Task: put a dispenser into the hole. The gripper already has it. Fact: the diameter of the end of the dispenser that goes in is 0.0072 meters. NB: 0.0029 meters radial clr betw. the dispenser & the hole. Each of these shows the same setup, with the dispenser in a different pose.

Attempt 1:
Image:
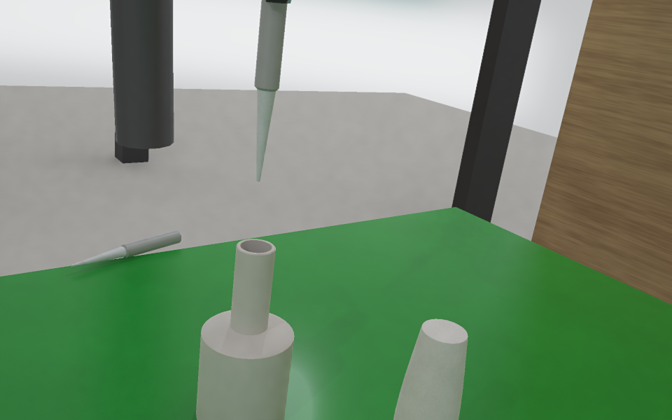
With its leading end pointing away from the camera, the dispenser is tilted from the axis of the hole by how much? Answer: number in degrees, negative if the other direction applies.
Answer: 0
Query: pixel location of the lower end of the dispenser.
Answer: (258, 181)
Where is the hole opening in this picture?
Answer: (256, 246)
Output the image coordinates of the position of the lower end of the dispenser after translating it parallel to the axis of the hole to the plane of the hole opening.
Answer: (252, 245)
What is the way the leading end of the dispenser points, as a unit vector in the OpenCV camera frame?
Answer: [-0.13, 0.93, 0.33]

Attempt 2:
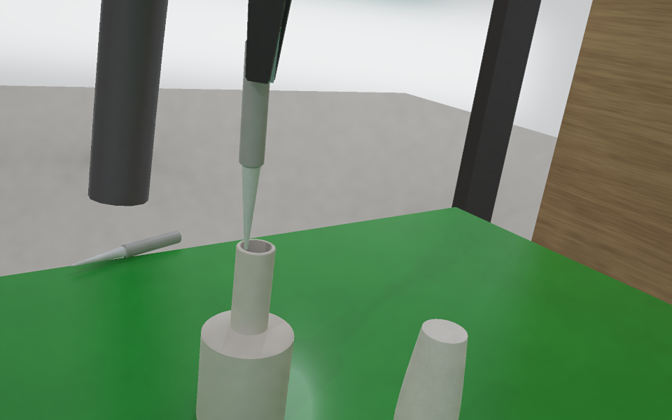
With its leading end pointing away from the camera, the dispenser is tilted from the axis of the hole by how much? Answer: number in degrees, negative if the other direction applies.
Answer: 7
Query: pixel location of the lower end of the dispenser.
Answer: (246, 248)
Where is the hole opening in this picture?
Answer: (256, 246)
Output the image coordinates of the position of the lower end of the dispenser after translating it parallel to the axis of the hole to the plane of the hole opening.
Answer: (245, 253)
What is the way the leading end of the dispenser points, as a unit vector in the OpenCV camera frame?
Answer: [-0.12, 0.89, 0.44]

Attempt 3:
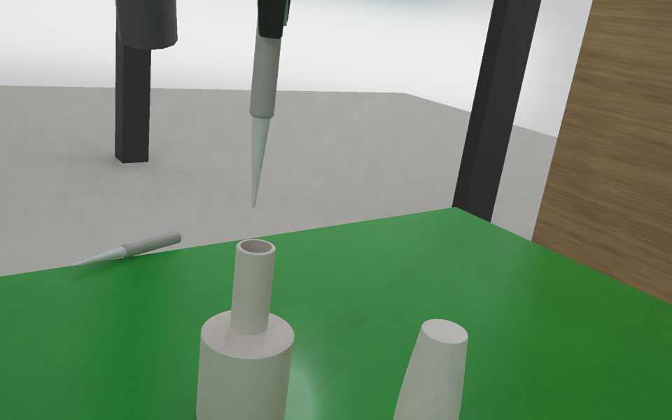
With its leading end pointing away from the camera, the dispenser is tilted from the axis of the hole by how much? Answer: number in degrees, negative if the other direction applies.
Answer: -1
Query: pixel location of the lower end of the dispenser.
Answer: (252, 207)
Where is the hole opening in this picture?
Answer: (256, 246)
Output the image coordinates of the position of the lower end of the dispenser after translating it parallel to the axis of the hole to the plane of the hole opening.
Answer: (249, 248)
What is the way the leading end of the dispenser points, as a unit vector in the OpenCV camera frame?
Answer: [-0.13, 0.94, 0.31]

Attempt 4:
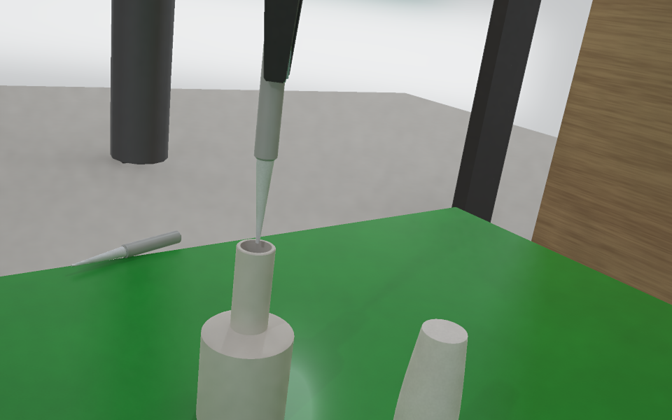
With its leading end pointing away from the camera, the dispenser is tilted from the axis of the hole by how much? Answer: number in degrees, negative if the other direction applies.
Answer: 0
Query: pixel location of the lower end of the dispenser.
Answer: (257, 242)
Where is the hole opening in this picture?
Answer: (256, 246)
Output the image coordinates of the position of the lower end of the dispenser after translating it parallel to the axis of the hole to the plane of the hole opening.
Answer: (257, 243)
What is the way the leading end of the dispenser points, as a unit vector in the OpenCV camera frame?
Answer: [-0.13, 0.94, 0.33]

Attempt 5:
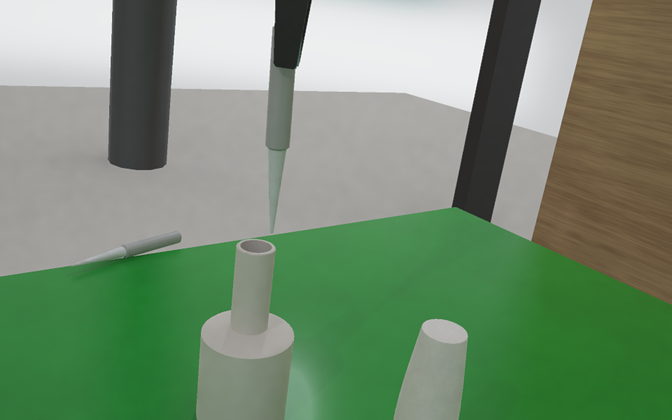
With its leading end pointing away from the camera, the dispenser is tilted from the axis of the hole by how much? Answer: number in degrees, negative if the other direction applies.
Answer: 3
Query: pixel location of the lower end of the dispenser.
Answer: (271, 233)
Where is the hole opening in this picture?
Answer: (256, 246)
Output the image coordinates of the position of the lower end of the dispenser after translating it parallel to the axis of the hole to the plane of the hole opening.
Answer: (269, 248)
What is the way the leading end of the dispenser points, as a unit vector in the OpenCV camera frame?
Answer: [-0.11, 0.92, 0.39]

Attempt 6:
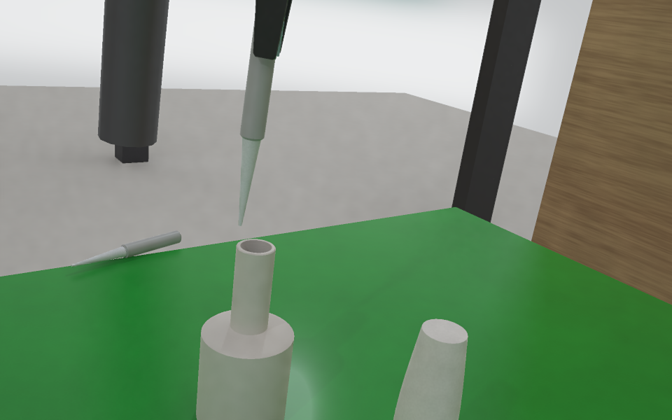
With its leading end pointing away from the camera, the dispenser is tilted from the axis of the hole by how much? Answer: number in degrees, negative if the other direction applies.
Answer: 1
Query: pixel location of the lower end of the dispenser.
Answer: (240, 225)
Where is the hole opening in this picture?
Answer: (256, 246)
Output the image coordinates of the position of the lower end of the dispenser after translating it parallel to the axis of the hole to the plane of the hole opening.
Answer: (238, 246)
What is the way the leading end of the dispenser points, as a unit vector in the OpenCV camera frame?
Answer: [-0.18, 0.93, 0.33]

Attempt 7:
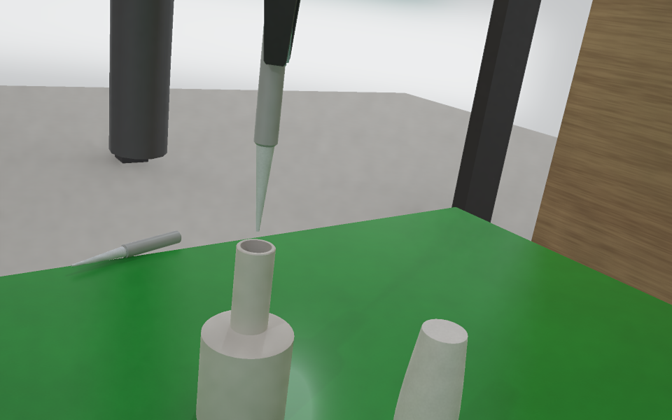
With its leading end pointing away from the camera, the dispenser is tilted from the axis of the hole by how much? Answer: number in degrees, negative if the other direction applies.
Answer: 0
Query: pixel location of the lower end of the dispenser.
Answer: (257, 231)
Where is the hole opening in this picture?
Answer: (256, 246)
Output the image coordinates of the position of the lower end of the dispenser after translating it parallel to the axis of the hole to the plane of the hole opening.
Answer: (256, 246)
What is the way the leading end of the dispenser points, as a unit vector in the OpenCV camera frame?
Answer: [-0.13, 0.93, 0.33]

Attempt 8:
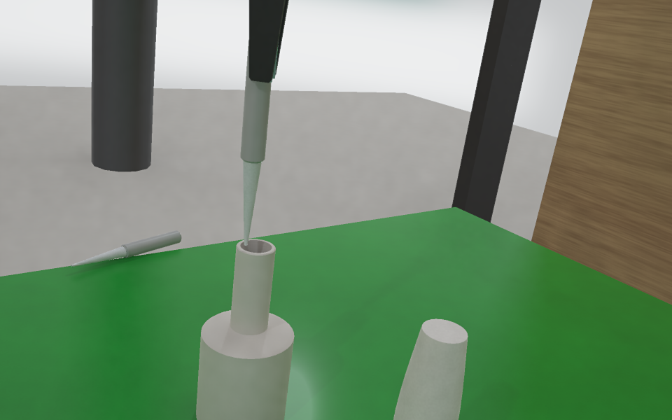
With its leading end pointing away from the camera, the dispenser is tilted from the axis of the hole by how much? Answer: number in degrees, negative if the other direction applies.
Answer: 3
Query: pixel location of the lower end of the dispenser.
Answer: (245, 244)
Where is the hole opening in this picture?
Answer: (256, 246)
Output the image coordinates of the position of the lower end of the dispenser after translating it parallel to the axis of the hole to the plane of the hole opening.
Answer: (245, 247)
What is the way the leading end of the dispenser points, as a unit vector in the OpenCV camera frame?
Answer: [-0.13, 0.92, 0.38]
